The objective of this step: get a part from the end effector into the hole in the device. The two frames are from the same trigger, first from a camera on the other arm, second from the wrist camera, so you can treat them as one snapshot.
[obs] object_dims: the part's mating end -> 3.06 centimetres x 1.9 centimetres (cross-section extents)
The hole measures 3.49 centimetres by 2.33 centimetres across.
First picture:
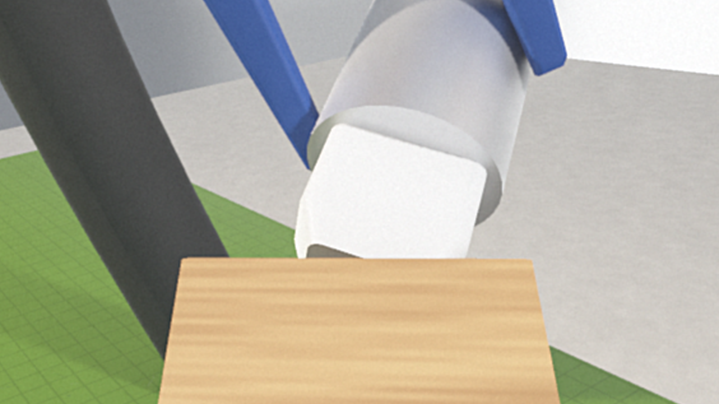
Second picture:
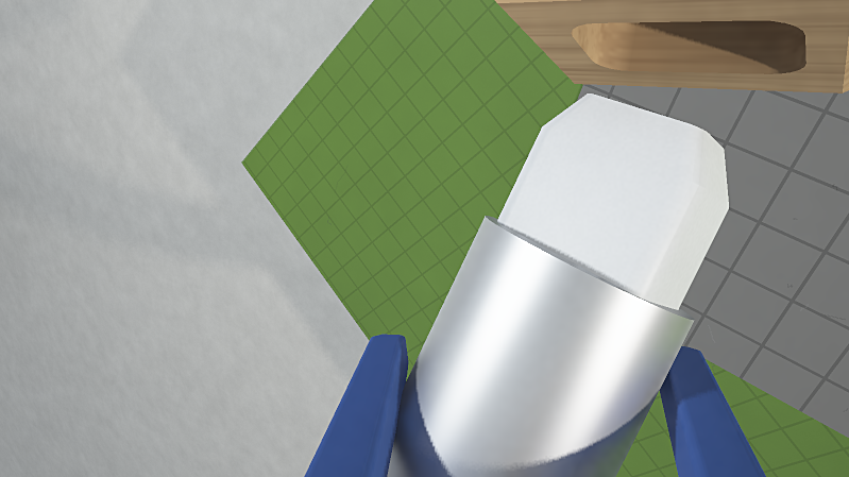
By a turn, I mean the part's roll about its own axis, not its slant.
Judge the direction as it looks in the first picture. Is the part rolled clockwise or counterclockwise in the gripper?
clockwise
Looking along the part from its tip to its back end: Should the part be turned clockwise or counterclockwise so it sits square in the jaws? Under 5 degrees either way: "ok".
counterclockwise
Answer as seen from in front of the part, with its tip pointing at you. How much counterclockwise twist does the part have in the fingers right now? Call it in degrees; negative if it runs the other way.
-32
